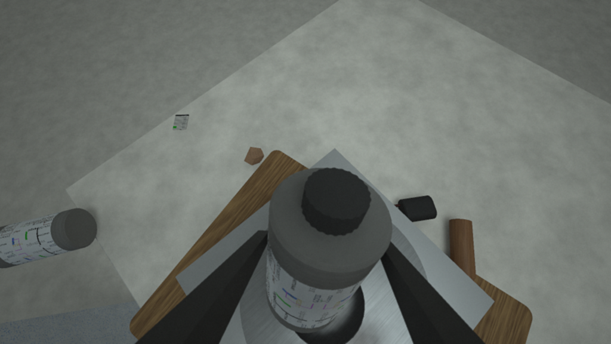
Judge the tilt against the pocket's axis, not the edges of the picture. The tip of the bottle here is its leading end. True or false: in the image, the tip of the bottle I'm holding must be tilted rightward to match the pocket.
True
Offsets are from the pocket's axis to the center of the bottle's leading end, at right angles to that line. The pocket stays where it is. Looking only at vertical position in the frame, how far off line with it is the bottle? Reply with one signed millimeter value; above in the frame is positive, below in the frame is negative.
+10.4 mm
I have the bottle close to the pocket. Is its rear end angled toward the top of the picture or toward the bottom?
Top
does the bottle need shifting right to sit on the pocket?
yes
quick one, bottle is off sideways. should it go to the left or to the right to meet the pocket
to the right
